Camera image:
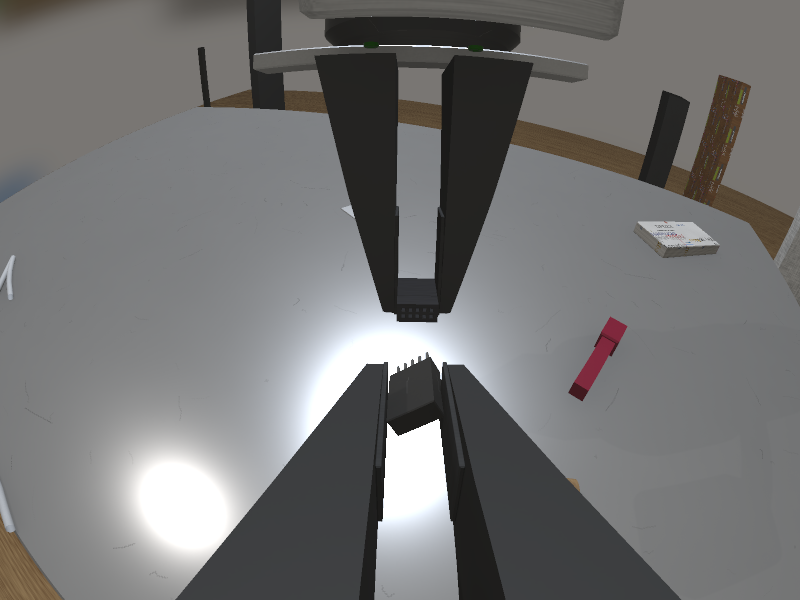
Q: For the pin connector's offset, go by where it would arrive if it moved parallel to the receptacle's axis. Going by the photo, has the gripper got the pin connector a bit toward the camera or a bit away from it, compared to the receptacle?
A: A bit away from the camera, 4 mm.
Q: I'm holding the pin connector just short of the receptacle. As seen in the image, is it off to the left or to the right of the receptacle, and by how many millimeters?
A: To the left, 2 mm
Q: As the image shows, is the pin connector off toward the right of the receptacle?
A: No
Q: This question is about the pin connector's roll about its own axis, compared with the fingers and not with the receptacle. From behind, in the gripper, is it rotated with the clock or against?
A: against
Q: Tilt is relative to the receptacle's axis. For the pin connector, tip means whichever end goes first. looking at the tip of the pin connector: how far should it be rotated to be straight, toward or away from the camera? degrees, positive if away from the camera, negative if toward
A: -4°
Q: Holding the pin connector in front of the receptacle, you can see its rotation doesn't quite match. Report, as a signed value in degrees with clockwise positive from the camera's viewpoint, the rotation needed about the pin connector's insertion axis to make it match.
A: +31 degrees
